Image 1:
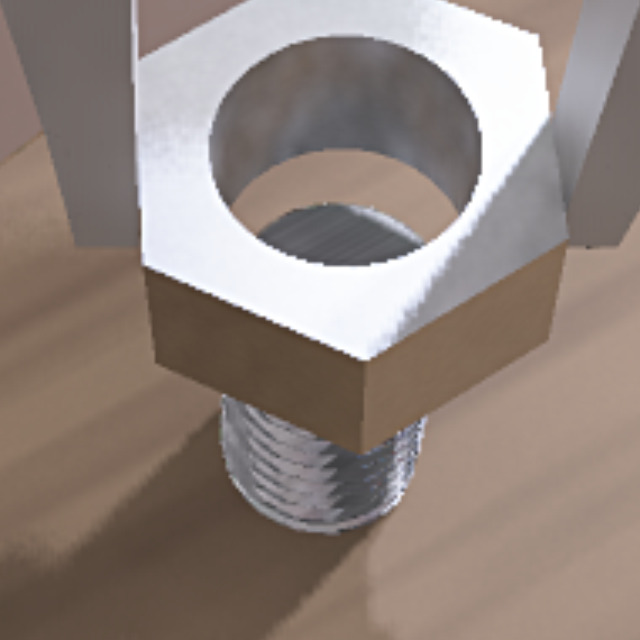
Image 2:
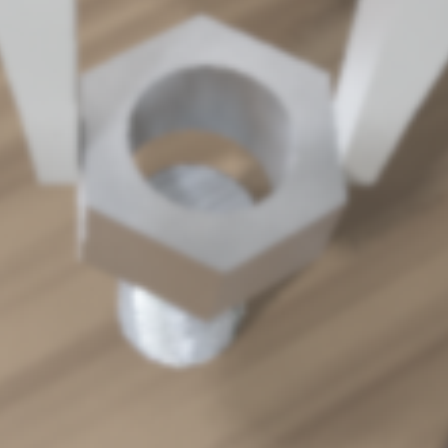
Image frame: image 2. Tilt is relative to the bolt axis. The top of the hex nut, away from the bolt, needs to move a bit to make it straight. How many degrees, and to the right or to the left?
3° to the left

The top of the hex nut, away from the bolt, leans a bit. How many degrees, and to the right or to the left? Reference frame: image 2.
3° to the right

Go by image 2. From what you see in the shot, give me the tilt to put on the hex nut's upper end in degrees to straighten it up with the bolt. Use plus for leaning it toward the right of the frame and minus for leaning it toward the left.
-3°
